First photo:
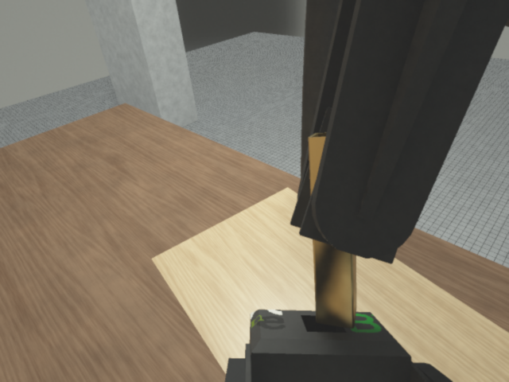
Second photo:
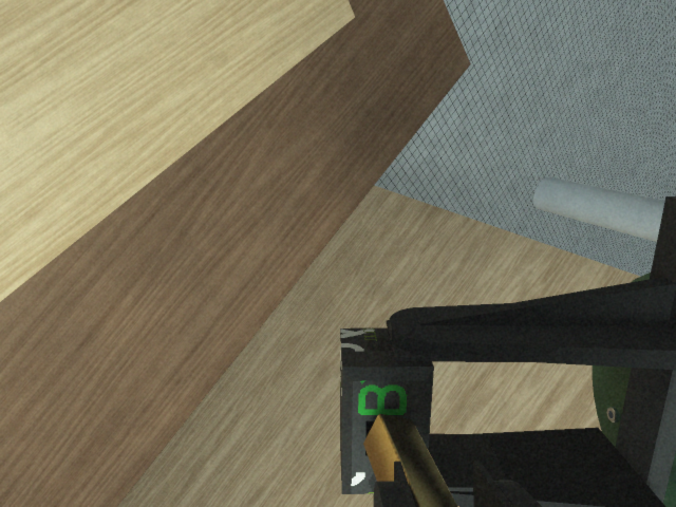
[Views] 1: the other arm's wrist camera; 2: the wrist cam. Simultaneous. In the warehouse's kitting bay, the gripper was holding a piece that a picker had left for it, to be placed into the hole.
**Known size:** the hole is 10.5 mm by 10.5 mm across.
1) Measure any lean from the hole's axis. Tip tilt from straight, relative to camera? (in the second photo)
9° toward the camera.

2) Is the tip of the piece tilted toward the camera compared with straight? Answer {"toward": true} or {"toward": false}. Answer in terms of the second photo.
{"toward": true}

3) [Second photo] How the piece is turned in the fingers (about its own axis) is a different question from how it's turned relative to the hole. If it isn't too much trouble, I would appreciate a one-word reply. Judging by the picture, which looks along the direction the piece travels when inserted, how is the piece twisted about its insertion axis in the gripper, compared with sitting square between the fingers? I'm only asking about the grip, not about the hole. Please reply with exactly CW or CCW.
CW

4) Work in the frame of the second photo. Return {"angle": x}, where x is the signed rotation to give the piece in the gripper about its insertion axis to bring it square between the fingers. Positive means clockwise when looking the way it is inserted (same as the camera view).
{"angle": -23}

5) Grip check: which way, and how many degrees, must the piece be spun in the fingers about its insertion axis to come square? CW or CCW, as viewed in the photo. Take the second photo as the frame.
CCW 23°

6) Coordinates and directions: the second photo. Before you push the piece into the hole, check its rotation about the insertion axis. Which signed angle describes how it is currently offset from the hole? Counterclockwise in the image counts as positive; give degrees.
-22°

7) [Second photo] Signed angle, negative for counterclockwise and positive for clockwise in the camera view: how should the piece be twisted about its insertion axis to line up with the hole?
-22°

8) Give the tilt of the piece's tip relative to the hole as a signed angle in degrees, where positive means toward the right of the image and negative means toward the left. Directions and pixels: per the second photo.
-11°

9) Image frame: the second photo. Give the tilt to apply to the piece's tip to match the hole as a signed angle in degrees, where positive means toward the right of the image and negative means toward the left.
+11°

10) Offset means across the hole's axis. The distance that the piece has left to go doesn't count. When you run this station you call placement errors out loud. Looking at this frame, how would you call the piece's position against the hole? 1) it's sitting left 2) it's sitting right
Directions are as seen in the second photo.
2

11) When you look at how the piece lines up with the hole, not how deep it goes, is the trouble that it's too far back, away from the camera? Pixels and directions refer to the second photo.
No
